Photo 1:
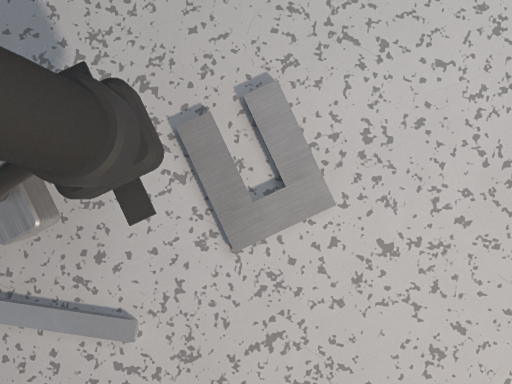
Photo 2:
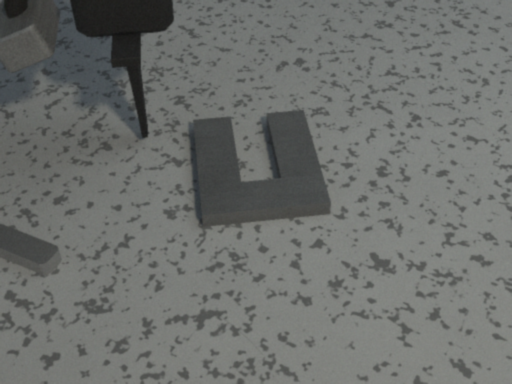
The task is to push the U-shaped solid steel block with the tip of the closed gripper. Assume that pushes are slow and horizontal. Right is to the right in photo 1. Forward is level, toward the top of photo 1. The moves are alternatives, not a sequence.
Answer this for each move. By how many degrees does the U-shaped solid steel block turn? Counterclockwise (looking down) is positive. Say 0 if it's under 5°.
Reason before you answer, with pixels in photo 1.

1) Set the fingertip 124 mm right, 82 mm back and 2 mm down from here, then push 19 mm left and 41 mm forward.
Center of mass: (258, 171)
Path: (305, 266) to (278, 210)
Looking along the push, its line passes 1 mm right of the center of mass.
That leaves almost no lever to turn it.
Answer: 0

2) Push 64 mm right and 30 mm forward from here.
Center of mass: (258, 171)
Path: (135, 154) to (223, 113)
Looking along the push, its line passes 50 mm left of the center of mass.
Pushing on the left turns it clockwise.
Answer: -24

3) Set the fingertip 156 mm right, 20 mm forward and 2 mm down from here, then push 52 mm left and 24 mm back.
Center of mass: (258, 171)
Path: (348, 127) to (278, 160)
Looking along the push, its line passes 1 mm right of the center of mass.
That leaves almost no lever to turn it.
Answer: 0

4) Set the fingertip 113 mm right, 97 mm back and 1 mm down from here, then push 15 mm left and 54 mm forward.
Center of mass: (258, 171)
Path: (289, 286) to (269, 212)
The line of the push goes through the center of mass.
That leaves almost no lever to turn it.
Answer: 0

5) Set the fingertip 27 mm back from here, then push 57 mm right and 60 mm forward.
Center of mass: (258, 171)
Path: (135, 190) to (214, 108)
Looking along the push, its line passes 55 mm left of the center of mass.
Pushing on the left turns it clockwise.
Answer: -24

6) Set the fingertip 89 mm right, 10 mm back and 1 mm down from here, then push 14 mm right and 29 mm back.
Center of mass: (258, 171)
Path: (256, 167) to (275, 207)
The line of the push goes through the center of mass.
That leaves almost no lever to turn it.
Answer: 0

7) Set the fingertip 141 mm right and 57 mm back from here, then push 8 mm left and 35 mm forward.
Center of mass: (258, 171)
Path: (328, 232) to (318, 184)
Looking along the push, its line passes 40 mm right of the center of mass.
Pushing on the right turns it counterclockwise.
Answer: 16

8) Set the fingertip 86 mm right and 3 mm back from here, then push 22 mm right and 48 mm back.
Center of mass: (258, 171)
Path: (253, 158) to (283, 223)
Looking along the push, its line passes 1 mm left of the center of mass.
That leaves almost no lever to turn it.
Answer: 0
